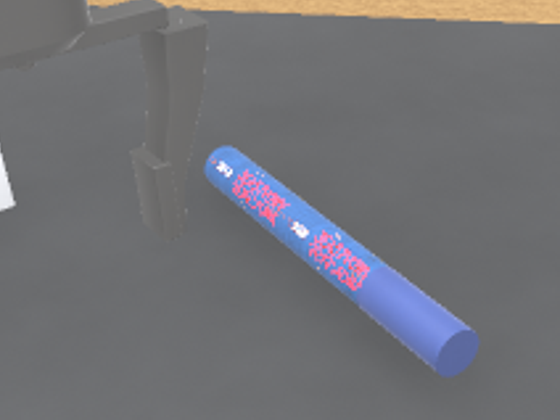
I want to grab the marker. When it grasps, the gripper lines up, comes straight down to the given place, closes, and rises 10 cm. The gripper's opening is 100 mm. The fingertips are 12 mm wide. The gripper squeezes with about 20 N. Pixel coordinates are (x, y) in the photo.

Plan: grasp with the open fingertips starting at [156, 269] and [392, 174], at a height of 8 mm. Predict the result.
It's held firmly, and lifts cleanly.
